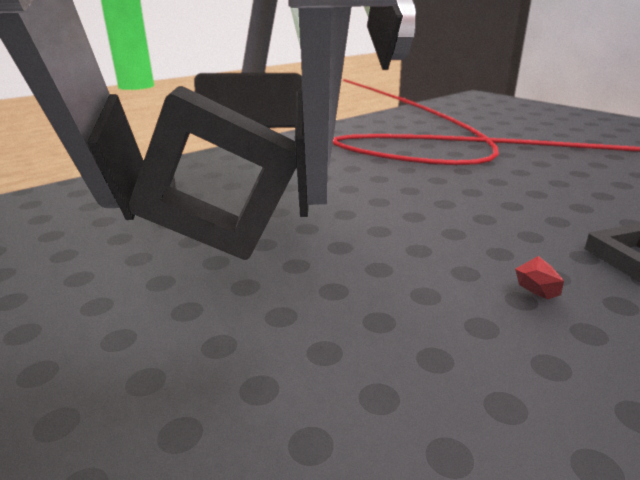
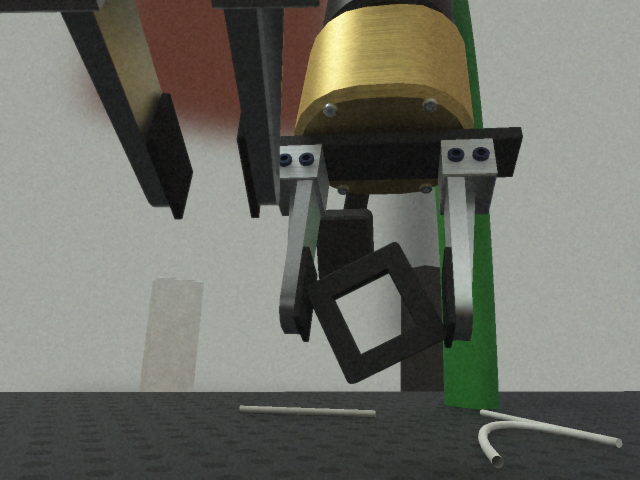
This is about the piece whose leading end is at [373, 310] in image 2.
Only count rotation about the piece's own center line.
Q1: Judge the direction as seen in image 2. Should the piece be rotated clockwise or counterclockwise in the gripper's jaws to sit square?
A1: Clockwise
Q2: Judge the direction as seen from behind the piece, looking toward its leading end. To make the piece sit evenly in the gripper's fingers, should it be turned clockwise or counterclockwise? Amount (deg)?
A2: 28 degrees counterclockwise
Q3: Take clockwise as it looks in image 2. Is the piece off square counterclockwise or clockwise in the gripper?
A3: Counterclockwise
